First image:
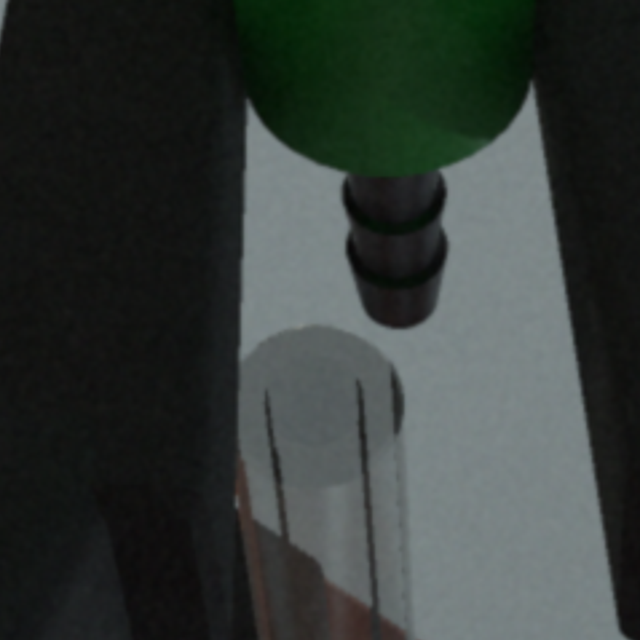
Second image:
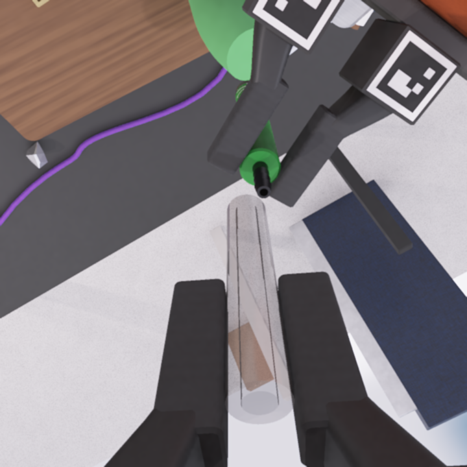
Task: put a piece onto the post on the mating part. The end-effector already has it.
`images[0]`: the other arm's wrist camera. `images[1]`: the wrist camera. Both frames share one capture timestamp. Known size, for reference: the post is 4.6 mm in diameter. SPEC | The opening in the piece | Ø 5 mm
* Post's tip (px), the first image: (399, 295)
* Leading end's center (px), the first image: (313, 399)
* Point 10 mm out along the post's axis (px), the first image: (405, 422)
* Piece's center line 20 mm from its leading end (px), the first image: (334, 606)
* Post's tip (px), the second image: (263, 192)
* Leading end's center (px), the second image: (246, 211)
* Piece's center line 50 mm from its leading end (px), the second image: (259, 397)
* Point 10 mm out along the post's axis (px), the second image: (266, 211)
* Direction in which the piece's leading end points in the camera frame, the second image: [-0.01, -0.54, 0.84]
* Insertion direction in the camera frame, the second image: [-0.01, -0.54, 0.84]
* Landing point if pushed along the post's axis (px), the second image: (244, 190)
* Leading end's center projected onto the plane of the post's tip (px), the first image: (300, 263)
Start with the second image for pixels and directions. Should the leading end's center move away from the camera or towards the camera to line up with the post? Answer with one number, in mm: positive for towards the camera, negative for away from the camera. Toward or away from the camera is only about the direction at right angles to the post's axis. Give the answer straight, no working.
-1
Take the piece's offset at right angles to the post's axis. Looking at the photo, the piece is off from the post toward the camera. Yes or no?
Yes
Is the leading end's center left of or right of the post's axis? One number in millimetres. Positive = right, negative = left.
-5
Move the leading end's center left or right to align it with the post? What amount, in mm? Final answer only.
Right, 5 mm
